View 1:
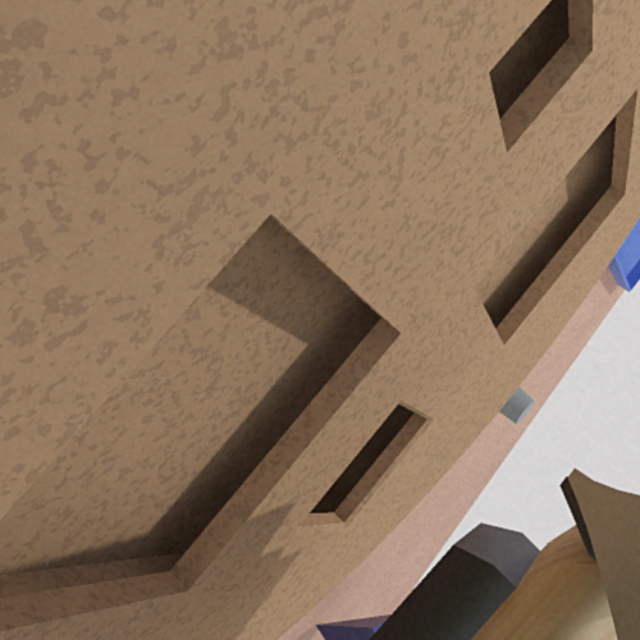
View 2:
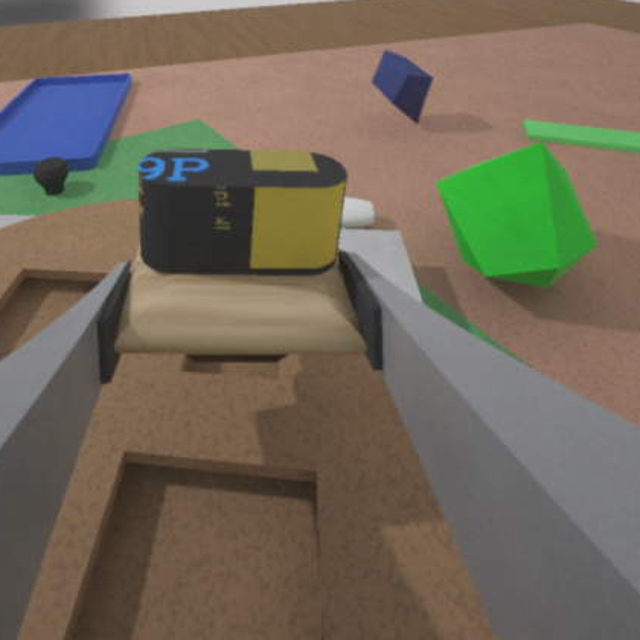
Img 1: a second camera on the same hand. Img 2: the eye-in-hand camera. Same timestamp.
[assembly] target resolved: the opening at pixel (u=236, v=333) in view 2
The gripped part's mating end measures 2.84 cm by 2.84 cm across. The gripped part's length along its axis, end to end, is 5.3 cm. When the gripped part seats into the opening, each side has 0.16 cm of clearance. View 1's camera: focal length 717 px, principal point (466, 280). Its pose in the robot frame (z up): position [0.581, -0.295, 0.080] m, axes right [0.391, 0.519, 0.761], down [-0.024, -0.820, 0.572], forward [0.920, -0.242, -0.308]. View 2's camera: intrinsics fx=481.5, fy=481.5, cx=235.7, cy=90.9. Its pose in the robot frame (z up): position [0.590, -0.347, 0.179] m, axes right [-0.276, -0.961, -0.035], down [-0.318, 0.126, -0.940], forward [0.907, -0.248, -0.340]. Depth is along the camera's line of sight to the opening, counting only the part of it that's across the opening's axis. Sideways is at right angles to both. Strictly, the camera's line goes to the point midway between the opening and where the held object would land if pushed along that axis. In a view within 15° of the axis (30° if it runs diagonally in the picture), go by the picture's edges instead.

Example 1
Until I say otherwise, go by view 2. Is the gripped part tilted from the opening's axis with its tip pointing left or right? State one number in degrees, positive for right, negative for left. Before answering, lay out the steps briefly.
Tip at (234, 331)
50 mm back along its center line: (242, 177)
If it were straight, that would be at (227, 180)
The difference has a component of 15.4 px right
At about 3.89 px/mm, that's 15.4 / 3.89 = 4.0 mm
Its back end leans asin(4.0 / 50) = 5° that way, so its tip points left
So: -5
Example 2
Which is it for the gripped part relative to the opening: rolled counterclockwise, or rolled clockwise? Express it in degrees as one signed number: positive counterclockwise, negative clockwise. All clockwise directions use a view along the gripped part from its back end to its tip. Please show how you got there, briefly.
Across its tip, its midline runs from (197, 331) to (271, 331)
Matched to the opening, that would run from (198, 326) to (271, 336)
So it's rolled about 9° counterclockwise
So: 9
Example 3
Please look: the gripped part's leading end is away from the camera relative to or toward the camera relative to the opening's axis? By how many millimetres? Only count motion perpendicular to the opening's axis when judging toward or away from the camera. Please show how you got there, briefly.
View 2: tip at (234, 331), opening at (236, 333)
View 1: tip at (428, 577), opening at (371, 470)
Let g be the gap along the axis, d the offset away from view 2's camera, and s the offset to the right in view 2
s ≈ -0.5 mm
In view 2 it looks 0.6 mm out along the axis: 0.69 g + 0.73 d = 0.6
In view 1 it looks 20.2 mm out along the axis: 0.97 g + 0.24 d + 0.07 s = 20.2
Solving: g = 27.0 mm, d = -24.7 mm
So: toward, 24.7 mm
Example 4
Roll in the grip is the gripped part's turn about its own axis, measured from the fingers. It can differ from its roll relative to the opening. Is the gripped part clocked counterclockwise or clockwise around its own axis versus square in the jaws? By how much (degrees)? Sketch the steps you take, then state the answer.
Across its tip, its midline runs from (197, 331) to (271, 331)
Square in the fingers, that would run from (197, 331) to (271, 332)
So it's rolled about 1° counterclockwise
So: counterclockwise, 1°
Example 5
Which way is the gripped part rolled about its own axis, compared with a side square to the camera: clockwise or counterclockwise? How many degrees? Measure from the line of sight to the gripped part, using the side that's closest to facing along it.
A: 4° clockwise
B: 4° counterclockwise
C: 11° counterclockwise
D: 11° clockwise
B
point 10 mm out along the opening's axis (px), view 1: (404, 500)
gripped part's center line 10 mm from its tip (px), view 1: (469, 620)
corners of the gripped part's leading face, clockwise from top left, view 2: (199, 304), (267, 304), (275, 362), (195, 362)
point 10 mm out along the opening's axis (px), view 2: (235, 312)
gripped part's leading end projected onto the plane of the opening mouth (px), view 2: (237, 398)
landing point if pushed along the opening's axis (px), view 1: (323, 478)
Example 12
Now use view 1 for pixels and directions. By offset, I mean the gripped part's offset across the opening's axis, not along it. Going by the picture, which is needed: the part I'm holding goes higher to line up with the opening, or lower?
higher
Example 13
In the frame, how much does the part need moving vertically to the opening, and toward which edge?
7.5 mm, toward the top edge
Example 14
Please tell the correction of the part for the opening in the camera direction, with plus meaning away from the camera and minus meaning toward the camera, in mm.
+23.3 mm
